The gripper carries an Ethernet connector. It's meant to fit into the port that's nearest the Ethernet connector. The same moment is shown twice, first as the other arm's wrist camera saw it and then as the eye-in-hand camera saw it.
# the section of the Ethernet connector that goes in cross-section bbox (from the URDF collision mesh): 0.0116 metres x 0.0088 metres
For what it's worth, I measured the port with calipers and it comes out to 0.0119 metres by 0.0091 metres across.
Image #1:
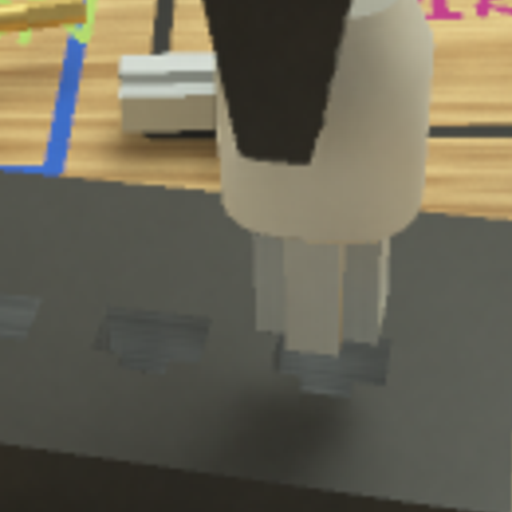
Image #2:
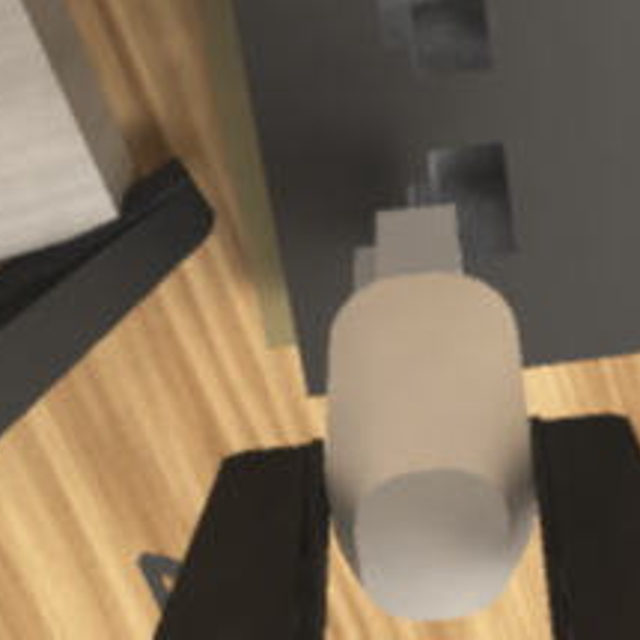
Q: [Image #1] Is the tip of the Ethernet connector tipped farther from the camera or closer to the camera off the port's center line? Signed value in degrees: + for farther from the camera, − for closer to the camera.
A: -0.7
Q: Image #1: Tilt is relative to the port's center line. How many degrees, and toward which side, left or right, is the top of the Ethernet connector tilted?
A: 2.2 degrees, left
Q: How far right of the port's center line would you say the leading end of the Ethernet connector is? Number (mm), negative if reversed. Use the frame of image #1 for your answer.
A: -1
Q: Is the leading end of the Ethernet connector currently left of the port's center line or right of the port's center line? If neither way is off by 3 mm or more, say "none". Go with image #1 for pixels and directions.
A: none
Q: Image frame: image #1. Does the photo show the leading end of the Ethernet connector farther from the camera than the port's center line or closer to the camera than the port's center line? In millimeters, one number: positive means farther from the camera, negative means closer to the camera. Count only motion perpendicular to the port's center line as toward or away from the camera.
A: -5
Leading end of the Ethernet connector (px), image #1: [322, 316]
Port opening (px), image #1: [331, 355]
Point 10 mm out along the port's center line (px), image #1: [336, 285]
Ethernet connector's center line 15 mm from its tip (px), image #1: [322, 193]
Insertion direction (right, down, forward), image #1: [0.07, 0.70, 0.71]
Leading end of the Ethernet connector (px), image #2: [422, 265]
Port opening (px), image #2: [472, 203]
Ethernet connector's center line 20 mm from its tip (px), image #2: [428, 405]
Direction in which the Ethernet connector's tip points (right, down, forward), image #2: [-0.08, -0.36, 0.93]
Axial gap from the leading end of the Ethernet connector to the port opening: 10 mm
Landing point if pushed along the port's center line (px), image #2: [420, 203]
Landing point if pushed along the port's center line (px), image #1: [318, 386]
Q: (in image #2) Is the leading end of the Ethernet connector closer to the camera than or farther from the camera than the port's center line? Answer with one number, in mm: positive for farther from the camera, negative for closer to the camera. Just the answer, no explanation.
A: 0
